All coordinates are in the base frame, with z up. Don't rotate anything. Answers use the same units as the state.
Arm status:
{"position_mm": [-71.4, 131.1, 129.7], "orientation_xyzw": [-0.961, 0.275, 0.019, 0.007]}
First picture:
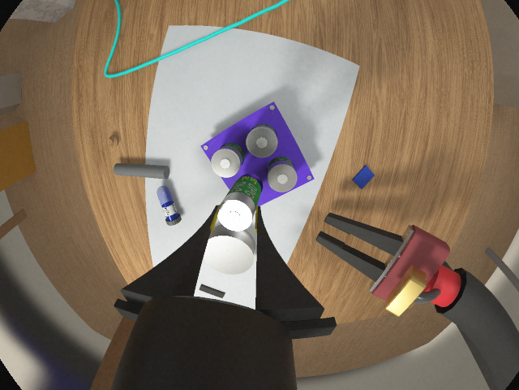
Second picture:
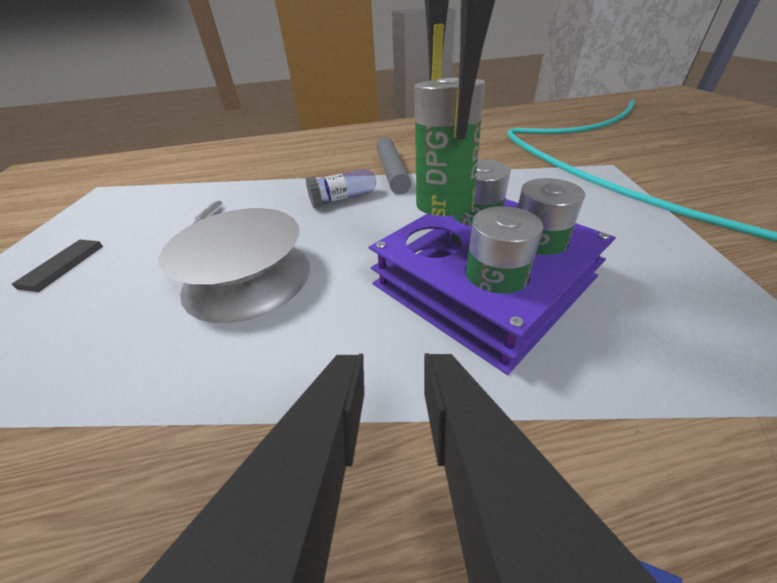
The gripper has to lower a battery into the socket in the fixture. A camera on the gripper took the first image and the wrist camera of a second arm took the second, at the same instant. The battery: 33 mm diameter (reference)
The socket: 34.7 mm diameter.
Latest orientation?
[-0.961, 0.275, 0.019, 0.007]
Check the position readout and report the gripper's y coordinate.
131.1
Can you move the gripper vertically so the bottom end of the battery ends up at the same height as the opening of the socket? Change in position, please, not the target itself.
[0.0, 0.0, -24.0]
